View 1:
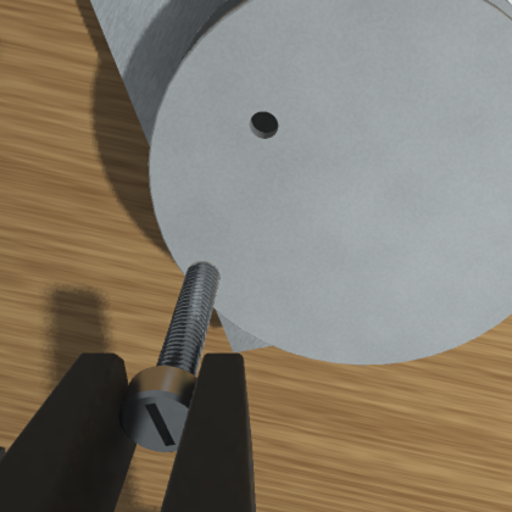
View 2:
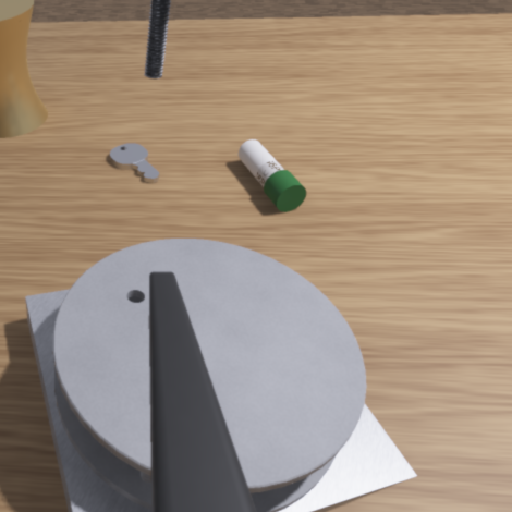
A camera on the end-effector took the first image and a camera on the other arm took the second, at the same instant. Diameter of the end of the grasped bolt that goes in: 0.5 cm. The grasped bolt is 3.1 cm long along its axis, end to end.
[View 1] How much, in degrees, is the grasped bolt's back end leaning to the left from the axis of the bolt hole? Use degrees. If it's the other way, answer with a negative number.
0

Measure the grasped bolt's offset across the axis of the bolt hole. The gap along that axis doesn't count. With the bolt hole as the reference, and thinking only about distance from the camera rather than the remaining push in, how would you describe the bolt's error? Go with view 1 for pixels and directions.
Closer to the camera than the target
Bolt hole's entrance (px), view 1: (263, 125)
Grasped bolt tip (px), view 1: (203, 274)
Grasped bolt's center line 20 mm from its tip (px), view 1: (178, 362)
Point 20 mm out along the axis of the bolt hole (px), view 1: (254, 164)
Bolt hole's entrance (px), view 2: (135, 296)
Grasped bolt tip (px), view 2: (153, 75)
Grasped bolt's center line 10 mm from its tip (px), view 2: (157, 36)
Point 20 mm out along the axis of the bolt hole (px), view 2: (140, 252)
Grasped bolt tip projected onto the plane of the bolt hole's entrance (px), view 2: (131, 279)
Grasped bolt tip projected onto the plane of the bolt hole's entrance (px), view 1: (257, 88)

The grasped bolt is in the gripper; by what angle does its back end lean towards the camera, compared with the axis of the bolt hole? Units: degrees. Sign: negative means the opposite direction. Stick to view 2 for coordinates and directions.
0
